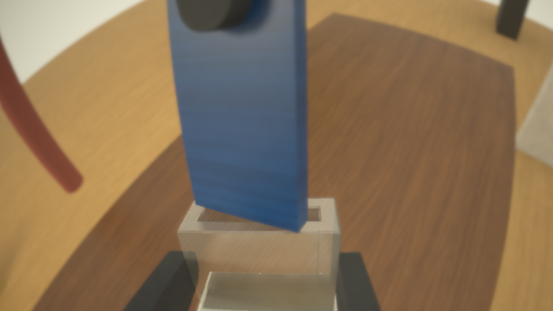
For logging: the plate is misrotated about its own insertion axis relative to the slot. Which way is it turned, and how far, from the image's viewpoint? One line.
clockwise 24 degrees

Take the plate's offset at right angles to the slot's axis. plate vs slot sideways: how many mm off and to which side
2.1 mm, left

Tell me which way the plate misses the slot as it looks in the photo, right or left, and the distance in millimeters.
Left, 2.1 millimeters

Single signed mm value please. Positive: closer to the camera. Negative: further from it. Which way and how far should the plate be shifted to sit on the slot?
-1.3
